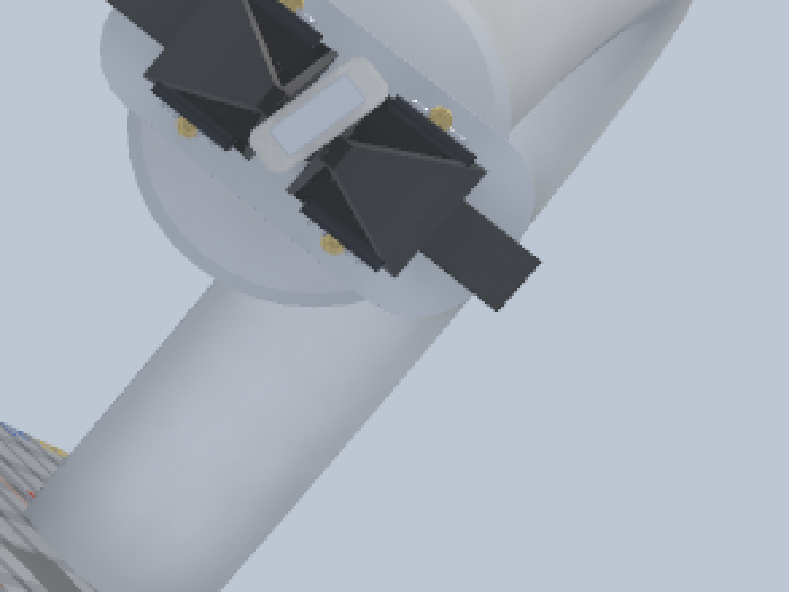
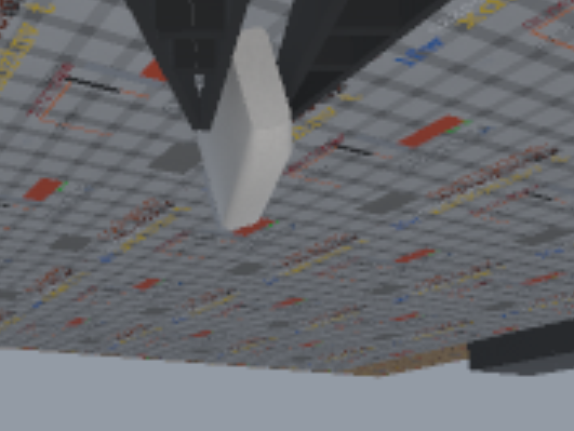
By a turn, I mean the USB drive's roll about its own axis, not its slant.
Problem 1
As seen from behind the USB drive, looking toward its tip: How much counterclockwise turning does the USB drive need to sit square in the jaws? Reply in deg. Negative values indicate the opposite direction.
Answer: -14
